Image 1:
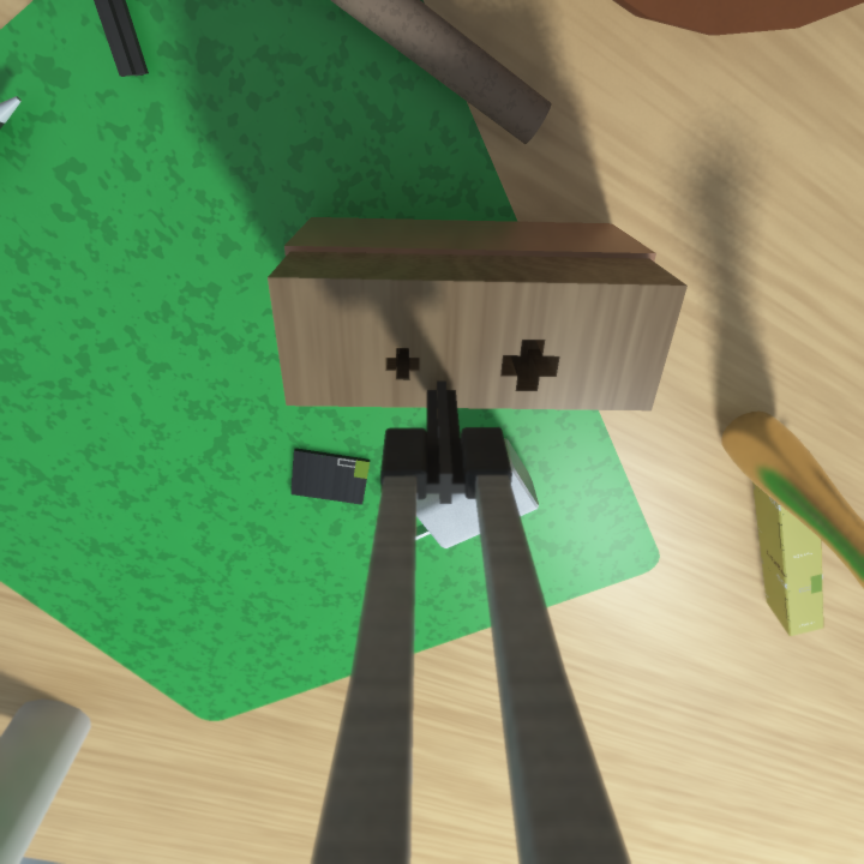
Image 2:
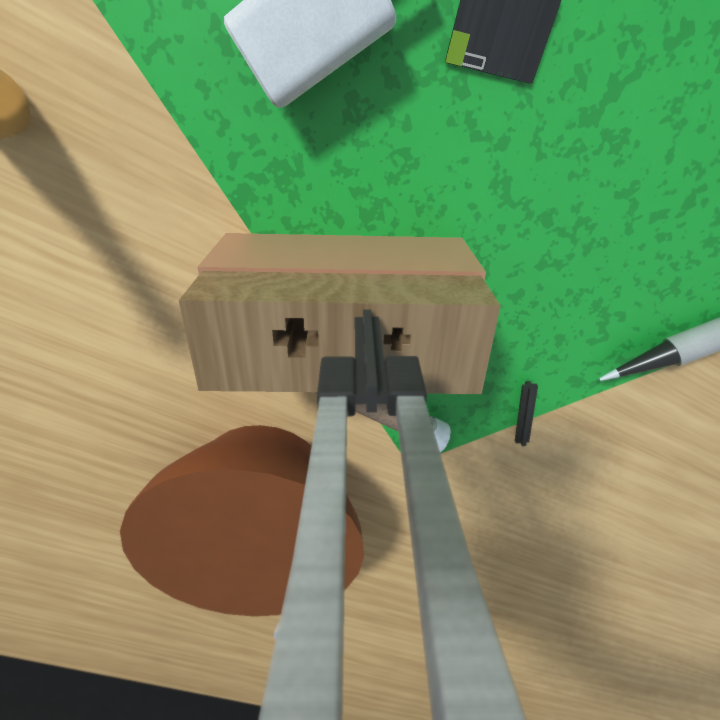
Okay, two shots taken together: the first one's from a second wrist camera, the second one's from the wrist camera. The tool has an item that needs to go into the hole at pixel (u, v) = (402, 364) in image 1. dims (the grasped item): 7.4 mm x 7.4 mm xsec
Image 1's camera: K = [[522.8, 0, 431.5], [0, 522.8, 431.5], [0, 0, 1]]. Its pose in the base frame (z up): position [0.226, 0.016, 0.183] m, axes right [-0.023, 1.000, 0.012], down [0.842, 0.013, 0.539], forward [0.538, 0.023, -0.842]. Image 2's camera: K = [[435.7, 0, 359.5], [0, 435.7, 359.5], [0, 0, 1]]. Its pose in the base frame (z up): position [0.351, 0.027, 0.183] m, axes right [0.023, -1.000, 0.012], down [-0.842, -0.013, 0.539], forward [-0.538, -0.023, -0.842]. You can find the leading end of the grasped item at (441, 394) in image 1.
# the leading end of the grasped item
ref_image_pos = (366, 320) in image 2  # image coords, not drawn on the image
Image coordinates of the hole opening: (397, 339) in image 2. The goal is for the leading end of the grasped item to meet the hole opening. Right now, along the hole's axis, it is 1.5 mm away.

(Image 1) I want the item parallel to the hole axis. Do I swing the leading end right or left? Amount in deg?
Left, 0.3 deg
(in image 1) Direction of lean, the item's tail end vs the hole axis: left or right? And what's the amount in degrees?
Left, 0.3 deg
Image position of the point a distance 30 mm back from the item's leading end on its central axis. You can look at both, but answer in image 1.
(444, 462)
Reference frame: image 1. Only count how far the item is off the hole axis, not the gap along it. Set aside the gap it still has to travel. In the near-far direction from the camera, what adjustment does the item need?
Move it nearer the camera.
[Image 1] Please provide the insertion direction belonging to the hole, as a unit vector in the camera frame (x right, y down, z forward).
[-0.01, -0.54, 0.84]
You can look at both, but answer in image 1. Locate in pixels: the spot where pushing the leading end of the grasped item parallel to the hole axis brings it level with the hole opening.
(441, 391)
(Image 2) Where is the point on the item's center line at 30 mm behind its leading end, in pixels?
(370, 377)
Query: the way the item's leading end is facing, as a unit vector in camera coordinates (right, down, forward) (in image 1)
[-0.01, -0.53, 0.85]
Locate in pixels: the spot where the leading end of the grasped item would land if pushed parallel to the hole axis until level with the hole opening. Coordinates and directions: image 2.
(366, 318)
